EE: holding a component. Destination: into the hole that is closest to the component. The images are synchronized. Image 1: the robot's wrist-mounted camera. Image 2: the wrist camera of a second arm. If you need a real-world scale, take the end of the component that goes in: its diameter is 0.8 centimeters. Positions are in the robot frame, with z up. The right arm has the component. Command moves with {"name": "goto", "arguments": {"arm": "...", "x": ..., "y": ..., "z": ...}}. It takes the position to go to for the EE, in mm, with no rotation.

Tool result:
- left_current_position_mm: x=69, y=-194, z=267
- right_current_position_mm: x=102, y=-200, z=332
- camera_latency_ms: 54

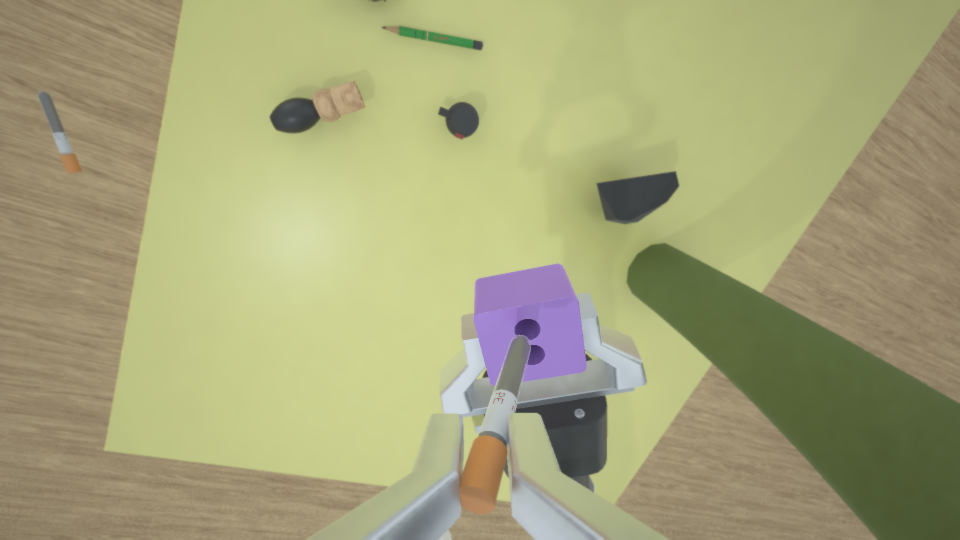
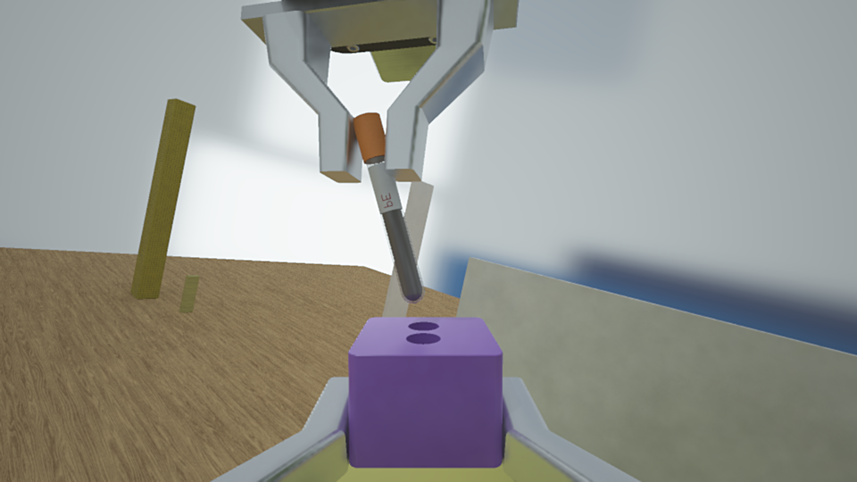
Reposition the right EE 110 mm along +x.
{"name": "goto", "arguments": {"arm": "right", "x": 212, "y": -200, "z": 332}}
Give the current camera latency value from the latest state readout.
54 ms
